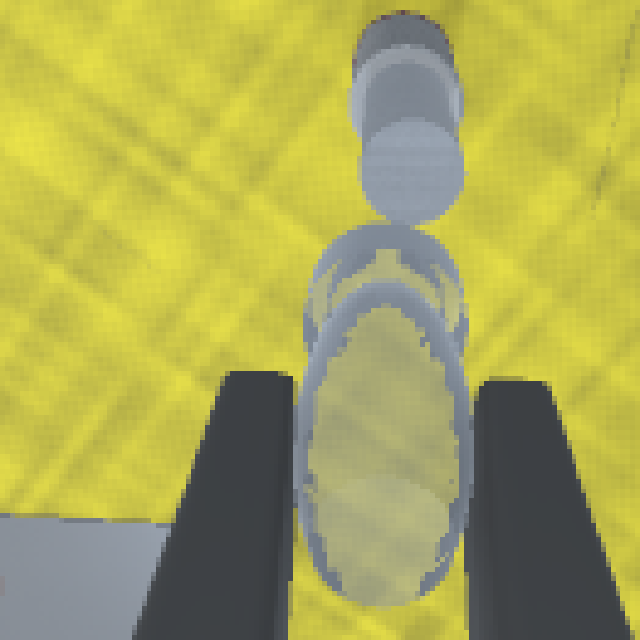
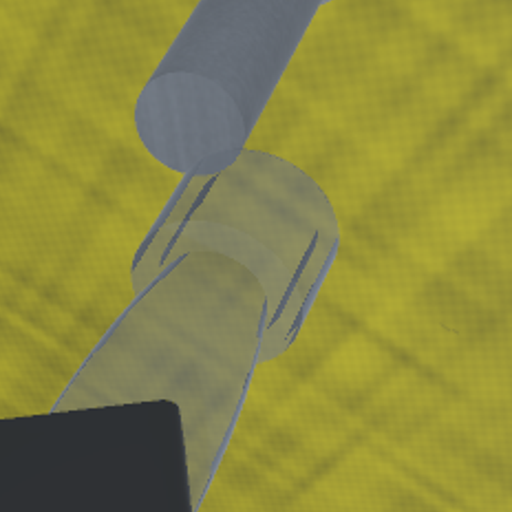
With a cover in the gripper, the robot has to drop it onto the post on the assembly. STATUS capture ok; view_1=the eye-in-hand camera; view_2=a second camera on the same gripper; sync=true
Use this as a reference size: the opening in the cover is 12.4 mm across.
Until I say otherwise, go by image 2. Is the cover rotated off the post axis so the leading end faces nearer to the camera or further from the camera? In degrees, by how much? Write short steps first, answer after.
If it were straight, the cover would be seen about 40° from end-on
It's seen about 41° from end-on
Its tail end leans 41 - 40 = 1° further from the camera, so its leading end points nearer to the camera
Answer: nearer, 1 degree

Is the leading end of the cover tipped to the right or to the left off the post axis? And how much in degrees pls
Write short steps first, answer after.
Leading end at (255, 223)
20 mm back along its center line: (180, 357)
If it were straight, that would be at (188, 357)
The difference has a component of 6.5 px to the left
At about 11.27 px/mm, that's 6.5 / 11.27 = 0.6 mm
Its tail end leans asin(0.6 / 20) = 2° that way, so its leading end points to the right
Answer: right, 2 degrees

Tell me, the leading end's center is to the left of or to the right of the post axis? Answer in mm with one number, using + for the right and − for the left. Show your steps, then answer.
Leading end at (255, 223), post at (189, 125)
Gap along the axis ≈ 12.0 mm
Pushed straight on, it lands at (290, 153)
Its miss has a component of 102.7 px to the right
Scale that way ≈ 9.7 px/mm
Offset = 102.7 / 9.7 = 10.6 mm
Answer: 10.6

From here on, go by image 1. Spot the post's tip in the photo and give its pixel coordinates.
(412, 173)

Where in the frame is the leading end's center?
(385, 296)

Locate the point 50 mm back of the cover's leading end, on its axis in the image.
(382, 491)

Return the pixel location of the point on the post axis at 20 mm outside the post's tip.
(416, 221)

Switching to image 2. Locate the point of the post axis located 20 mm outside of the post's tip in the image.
(120, 240)

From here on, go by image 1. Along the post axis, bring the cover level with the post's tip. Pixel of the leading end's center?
(385, 263)

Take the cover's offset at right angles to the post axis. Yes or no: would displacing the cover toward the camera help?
Yes

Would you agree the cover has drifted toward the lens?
No
